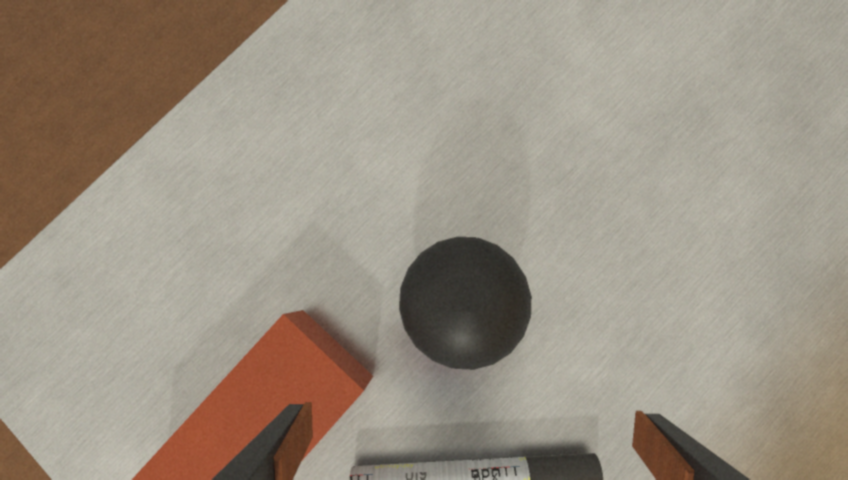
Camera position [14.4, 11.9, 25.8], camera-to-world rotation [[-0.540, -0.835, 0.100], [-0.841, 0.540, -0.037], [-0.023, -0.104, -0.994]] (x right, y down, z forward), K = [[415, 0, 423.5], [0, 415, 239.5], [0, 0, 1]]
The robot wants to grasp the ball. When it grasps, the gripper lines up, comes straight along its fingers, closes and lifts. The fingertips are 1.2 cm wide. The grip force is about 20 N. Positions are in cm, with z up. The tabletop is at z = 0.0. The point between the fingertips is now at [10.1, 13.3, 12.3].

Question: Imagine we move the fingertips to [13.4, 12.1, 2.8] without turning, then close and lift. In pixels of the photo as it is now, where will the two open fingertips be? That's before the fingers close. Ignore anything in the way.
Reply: [349, 299] and [531, 302]

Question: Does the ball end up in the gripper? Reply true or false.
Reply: true
